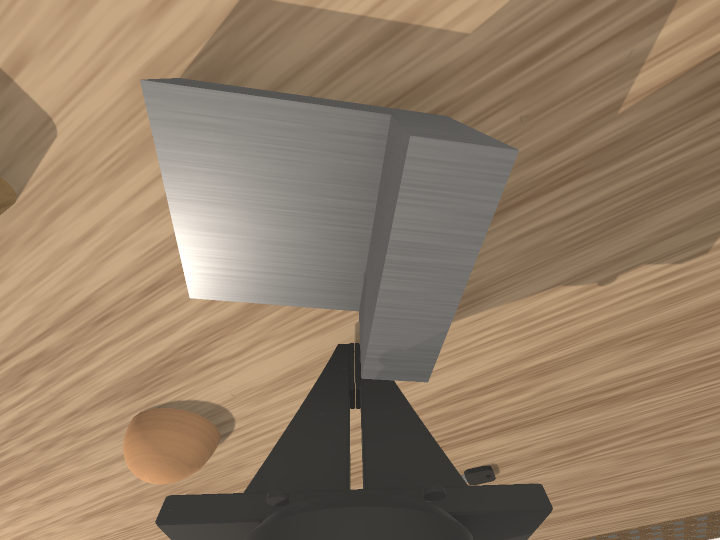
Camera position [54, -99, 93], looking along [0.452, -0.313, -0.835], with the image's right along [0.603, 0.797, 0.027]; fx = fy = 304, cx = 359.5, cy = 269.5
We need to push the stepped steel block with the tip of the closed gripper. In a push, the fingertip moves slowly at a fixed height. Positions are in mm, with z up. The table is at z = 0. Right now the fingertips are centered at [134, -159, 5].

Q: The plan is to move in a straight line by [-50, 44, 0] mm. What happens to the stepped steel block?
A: It slides, and turns counterclockwise by about 25° (seen from above).
